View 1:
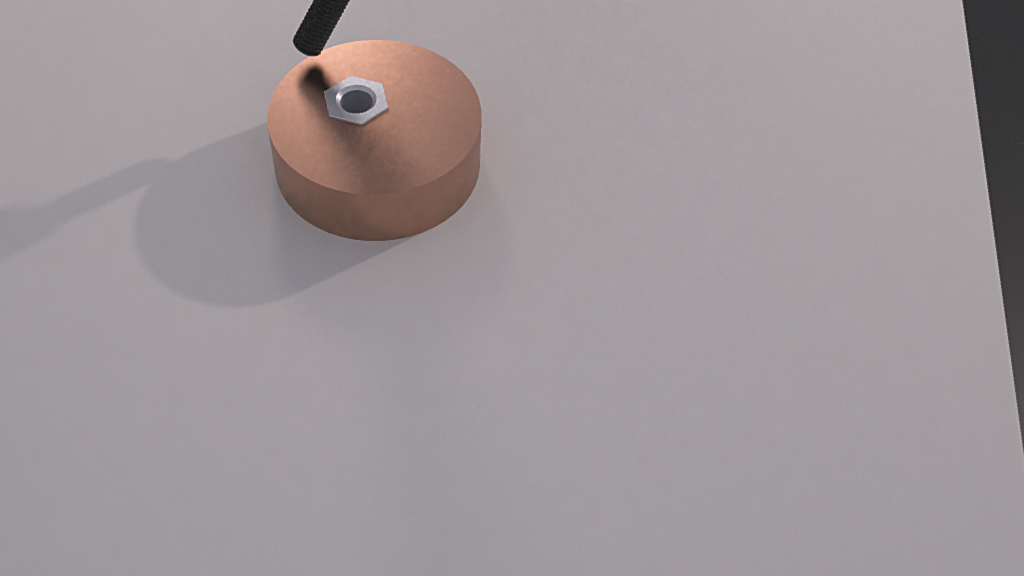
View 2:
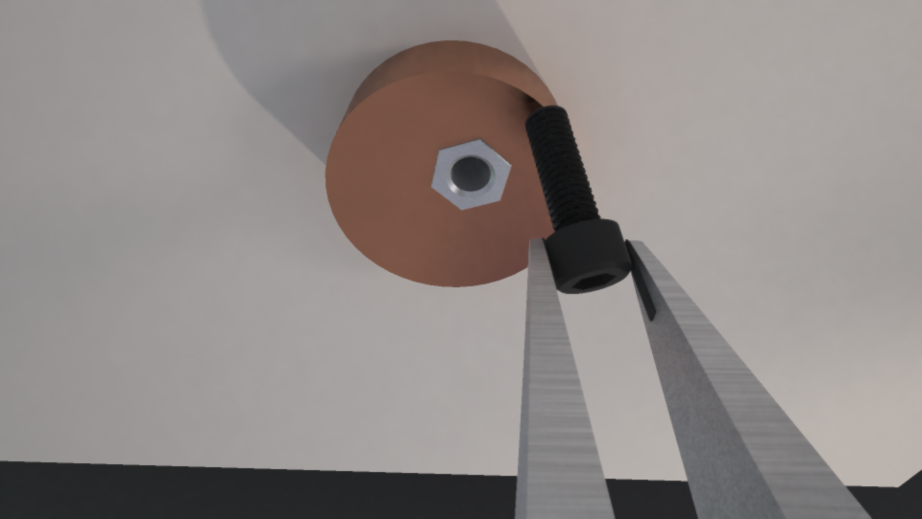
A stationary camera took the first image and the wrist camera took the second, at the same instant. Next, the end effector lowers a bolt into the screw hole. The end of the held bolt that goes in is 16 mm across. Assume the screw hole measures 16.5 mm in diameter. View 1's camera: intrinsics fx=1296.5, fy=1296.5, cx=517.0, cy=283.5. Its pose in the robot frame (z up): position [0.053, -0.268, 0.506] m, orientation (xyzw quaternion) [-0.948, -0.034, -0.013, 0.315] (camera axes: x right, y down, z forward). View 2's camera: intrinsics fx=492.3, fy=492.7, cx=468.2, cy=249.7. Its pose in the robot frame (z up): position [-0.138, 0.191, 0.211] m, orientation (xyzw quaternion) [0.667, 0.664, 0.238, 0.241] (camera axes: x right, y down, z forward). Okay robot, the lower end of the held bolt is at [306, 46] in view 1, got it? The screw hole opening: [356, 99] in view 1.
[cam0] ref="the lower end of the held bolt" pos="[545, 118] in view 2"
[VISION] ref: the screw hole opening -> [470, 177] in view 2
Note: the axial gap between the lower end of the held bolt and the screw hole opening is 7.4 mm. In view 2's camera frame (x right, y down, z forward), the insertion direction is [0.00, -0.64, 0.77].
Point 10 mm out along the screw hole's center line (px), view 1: [355, 84]
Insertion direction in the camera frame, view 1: [-0.05, 0.60, 0.80]
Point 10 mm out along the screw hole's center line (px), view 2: [470, 190]
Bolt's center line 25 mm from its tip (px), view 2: [563, 177]
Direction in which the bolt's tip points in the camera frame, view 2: [-0.18, -0.90, 0.39]
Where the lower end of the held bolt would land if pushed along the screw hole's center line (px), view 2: [543, 110]
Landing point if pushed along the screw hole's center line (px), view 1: [307, 57]
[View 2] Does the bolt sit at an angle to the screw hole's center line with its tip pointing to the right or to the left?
Left
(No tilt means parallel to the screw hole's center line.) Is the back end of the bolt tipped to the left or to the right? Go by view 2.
right
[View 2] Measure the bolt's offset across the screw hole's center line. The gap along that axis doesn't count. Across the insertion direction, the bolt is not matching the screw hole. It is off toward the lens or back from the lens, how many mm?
Toward the lens, 24 mm.
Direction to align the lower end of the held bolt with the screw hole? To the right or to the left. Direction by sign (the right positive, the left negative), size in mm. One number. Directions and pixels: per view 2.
-31
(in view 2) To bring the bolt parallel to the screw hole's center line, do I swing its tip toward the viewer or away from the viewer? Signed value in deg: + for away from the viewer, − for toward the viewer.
28
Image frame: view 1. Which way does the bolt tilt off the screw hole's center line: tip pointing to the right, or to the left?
Left
